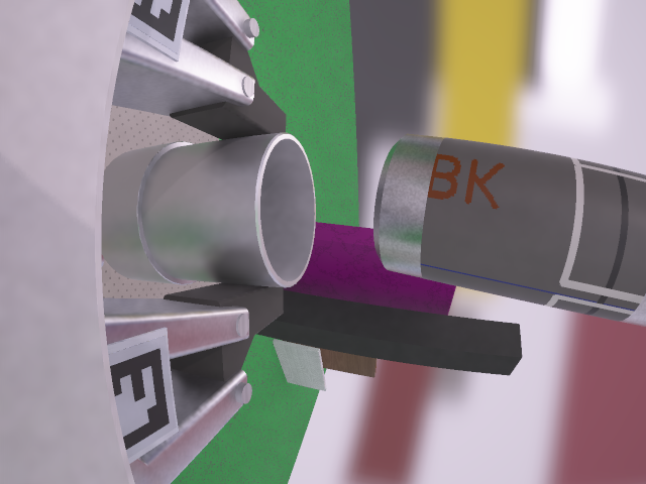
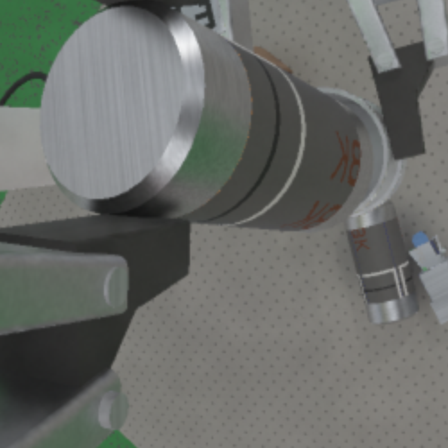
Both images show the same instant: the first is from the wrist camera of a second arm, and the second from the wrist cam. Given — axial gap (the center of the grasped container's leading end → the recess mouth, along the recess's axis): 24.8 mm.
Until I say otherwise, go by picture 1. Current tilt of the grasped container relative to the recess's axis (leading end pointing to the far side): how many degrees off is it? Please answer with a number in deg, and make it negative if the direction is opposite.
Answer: 11

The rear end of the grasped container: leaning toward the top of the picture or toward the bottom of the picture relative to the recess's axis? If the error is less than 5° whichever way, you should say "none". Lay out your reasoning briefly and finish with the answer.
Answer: Leading end at (395, 201)
50 mm back along its center line: (601, 241)
If it were straight, that would be at (590, 205)
The difference has a component of 33.8 px toward the bottom of the picture
At about 4.31 px/mm, that's 33.8 / 4.31 = 7.8 mm
Its rear end leans asin(7.8 / 50) = 9° that way, so its leading end points toward the top of the picture
Answer: Down

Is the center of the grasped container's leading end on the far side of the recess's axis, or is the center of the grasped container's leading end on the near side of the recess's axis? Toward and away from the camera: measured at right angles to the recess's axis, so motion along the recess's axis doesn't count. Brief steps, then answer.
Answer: Leading end at (395, 201), recess at (292, 209)
Gap along the axis ≈ 24.8 mm
Pushed straight in, it lands at (297, 202)
Its miss has a component of 5.2 px to the far side
Scale that way ≈ 1.44 px/mm
Offset = 5.2 / 1.44 = 3.6 mm
Answer: Far side

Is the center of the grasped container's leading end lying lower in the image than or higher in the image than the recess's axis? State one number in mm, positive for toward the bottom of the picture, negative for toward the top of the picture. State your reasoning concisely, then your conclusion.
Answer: Leading end at (395, 201), recess at (292, 209)
Gap along the axis ≈ 24.8 mm
Pushed straight in, it lands at (297, 202)
Its miss has a component of 6.9 px toward the top of the picture
Scale that way ≈ 3.96 px/mm
Offset = 6.9 / 3.96 = 1.7 mm
Answer: -1.7
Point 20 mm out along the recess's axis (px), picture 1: (373, 209)
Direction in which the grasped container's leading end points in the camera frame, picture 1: [-0.87, -0.19, 0.45]
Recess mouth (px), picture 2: (321, 154)
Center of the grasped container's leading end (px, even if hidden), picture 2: (312, 164)
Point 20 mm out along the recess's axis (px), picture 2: (305, 153)
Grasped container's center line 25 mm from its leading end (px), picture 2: (261, 149)
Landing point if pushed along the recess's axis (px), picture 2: (331, 164)
